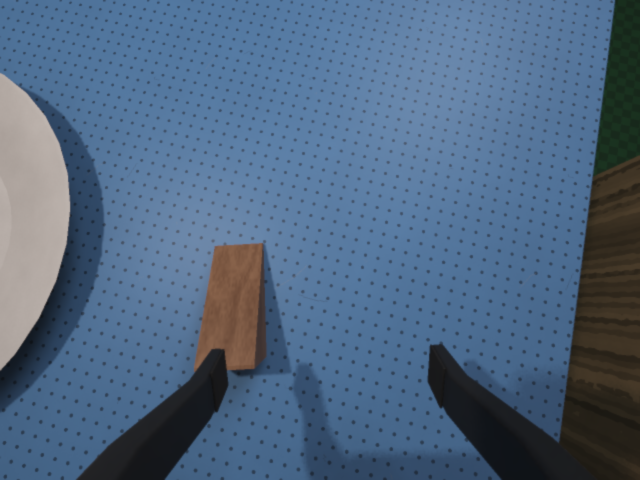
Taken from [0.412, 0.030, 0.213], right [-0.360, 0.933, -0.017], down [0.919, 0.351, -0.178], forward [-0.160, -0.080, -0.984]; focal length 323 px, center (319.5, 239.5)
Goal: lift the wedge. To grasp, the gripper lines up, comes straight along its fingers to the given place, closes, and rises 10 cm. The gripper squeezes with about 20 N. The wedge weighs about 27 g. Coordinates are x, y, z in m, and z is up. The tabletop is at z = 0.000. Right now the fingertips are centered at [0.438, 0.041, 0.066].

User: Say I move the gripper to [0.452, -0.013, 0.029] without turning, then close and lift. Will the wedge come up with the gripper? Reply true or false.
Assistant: true
